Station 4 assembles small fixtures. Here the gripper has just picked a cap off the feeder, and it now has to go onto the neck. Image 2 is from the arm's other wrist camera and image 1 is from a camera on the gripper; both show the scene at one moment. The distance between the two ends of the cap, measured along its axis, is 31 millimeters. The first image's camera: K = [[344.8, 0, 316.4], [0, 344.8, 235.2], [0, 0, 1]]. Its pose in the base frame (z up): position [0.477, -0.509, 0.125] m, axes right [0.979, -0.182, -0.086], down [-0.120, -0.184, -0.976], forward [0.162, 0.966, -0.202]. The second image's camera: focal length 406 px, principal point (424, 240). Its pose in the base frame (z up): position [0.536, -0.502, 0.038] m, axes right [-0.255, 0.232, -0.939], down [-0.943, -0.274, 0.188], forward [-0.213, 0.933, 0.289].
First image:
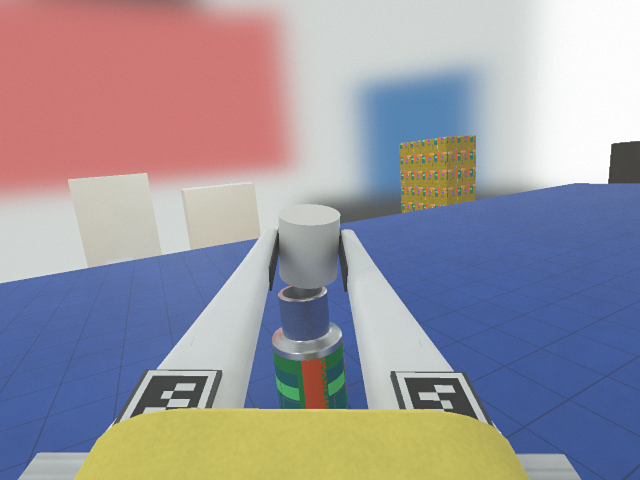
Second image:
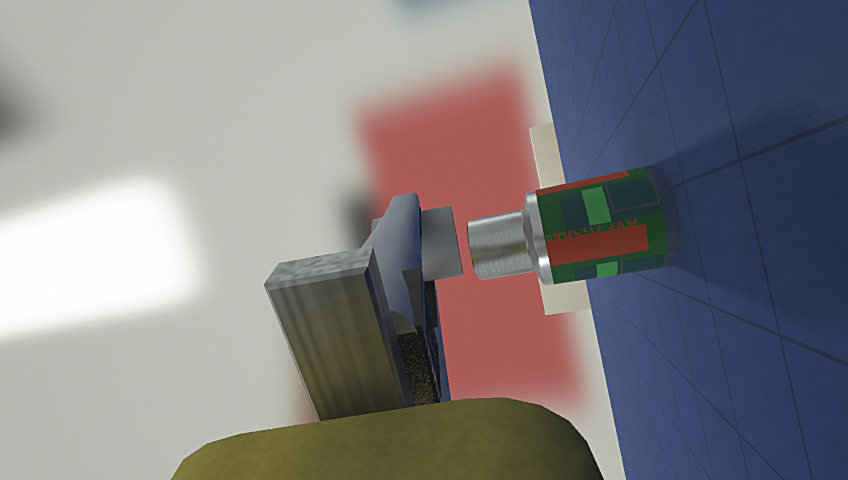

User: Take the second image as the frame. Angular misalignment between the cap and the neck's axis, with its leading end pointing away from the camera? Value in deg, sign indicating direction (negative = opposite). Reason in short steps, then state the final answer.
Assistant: Leading end at (456, 240)
10 mm back along its center line: (432, 244)
If it were straight, that would be at (433, 244)
The difference has a component of 1.5 px nearer to the camera
At about 0.67 px/mm, that's 1.5 / 0.67 = 2.2 mm
Its back end leans asin(2.2 / 10) = 13° that way, so its leading end points further from the camera
So: 13

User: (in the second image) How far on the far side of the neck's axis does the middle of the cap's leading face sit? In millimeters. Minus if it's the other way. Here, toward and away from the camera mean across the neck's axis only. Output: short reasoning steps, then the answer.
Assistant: The second image: leading end at (456, 240), neck at (474, 250)
The first image: leading end at (308, 273), neck at (302, 291)
Let g be the gap along the axis, d the offset away from the second image's camera, and s the offset downward in the second image
s ≈ -5.2 mm
In the second image it looks 6.3 mm out along the axis: 0.98 g - 0.17 d = 6.3
In the first image it looks 8.1 mm out along the axis: 0.94 g + 0.33 d - 0.13 s = 8.1
Solving: g = 6.9 mm, d = 2.8 mm
So: 2.8

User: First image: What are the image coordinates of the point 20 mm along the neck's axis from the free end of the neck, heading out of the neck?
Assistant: (298, 251)

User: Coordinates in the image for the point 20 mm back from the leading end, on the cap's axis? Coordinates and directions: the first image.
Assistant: (309, 236)

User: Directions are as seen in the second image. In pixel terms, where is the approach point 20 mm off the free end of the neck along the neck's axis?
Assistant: (426, 259)

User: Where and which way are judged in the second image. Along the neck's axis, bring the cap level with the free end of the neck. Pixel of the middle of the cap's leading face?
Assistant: (473, 236)

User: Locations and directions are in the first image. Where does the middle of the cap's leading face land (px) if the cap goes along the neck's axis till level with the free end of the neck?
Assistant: (309, 286)

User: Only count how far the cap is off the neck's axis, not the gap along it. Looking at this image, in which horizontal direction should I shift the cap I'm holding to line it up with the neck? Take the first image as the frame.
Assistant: To the left.
